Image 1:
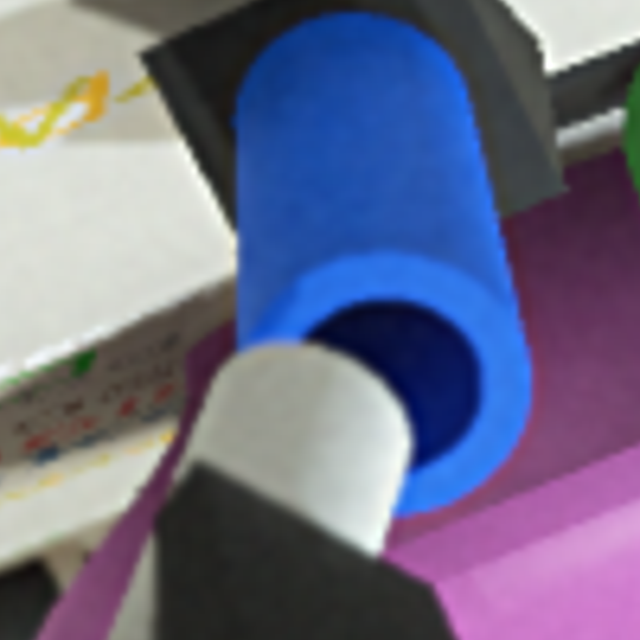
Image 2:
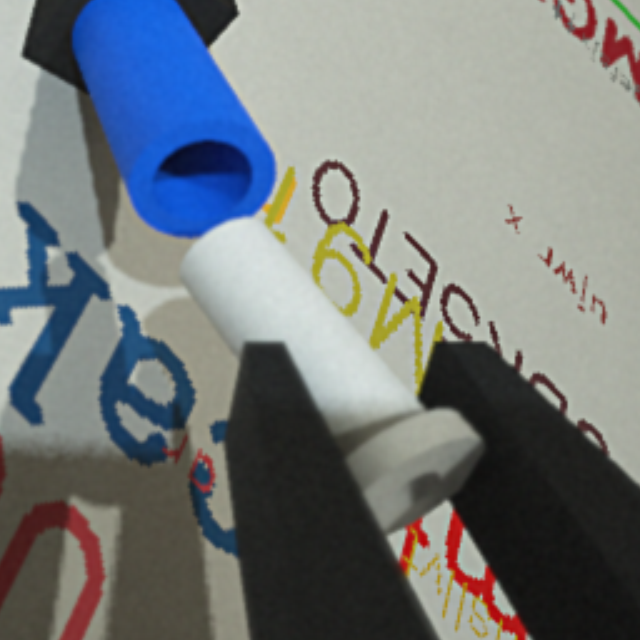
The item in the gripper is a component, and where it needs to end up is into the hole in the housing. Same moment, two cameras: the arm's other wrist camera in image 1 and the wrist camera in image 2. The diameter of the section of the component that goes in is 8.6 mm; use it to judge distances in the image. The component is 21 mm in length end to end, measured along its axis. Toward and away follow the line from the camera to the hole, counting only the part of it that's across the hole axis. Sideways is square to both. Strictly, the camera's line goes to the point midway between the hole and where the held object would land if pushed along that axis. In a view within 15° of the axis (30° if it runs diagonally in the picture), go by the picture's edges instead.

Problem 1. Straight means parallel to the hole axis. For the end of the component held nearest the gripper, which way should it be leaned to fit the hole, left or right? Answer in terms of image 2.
left
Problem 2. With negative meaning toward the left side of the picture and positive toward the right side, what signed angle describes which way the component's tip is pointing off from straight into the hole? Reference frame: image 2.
-12°
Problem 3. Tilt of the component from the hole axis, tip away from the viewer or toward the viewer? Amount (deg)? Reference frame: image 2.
16° toward
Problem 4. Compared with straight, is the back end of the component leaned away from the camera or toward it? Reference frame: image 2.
Away from the camera
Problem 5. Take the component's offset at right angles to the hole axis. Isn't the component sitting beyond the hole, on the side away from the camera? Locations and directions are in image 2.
Yes
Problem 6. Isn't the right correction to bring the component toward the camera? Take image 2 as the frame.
Yes
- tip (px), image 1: (308, 424)
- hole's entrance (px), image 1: (385, 387)
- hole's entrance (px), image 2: (202, 180)
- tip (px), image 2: (223, 254)
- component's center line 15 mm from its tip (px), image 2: (349, 414)
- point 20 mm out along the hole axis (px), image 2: (294, 363)
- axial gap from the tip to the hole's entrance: 0.5 cm
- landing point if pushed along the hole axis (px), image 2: (204, 215)
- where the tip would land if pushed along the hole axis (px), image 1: (303, 358)
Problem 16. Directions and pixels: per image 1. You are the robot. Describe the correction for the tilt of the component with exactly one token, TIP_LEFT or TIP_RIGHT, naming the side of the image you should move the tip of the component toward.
TIP_LEFT
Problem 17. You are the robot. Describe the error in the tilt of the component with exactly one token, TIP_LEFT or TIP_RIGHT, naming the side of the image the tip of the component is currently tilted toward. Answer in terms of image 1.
TIP_RIGHT
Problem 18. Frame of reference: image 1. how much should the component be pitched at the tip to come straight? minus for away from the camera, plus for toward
-10°
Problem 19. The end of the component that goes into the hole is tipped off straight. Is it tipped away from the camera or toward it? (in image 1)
toward
